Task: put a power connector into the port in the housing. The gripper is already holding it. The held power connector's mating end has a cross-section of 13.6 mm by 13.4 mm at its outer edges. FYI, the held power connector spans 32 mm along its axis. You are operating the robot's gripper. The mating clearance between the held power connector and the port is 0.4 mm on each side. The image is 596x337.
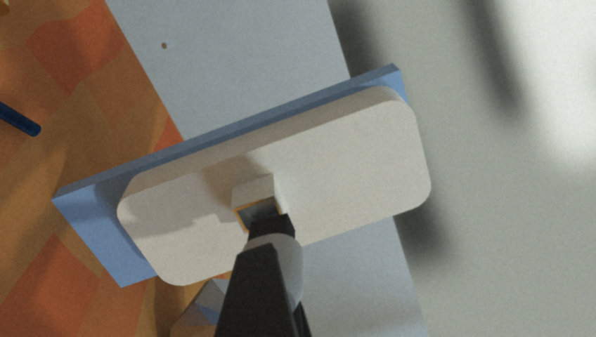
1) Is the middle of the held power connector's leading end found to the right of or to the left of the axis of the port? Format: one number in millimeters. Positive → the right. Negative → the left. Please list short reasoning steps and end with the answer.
Leading end at [276, 231], port at [261, 219]
Gap along the axis ≈ 10.7 mm
Pushed straight in, it lands at [275, 213]
Its miss has a component of 13.5 px to the right
Scale that way ≈ 2.68 px/mm
Offset = 13.5 / 2.68 = 5.0 mm
Answer: 5.0
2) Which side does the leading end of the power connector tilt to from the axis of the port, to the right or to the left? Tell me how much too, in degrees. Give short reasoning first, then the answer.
Leading end at [276, 231]
10 mm back along its center line: [273, 251]
If it were straight, that would be at [277, 250]
The difference has a component of 3.5 px to the left
At about 3.03 px/mm, that's 3.5 / 3.03 = 1.2 mm
Its back end leans asin(1.2 / 10) = 7° that way, so its leading end points to the right
Answer: 7 degrees right
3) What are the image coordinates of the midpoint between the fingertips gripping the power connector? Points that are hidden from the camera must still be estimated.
[271, 278]
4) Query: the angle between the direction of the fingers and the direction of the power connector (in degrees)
7
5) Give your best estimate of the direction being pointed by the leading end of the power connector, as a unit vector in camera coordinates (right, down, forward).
[0.03, -0.51, 0.86]
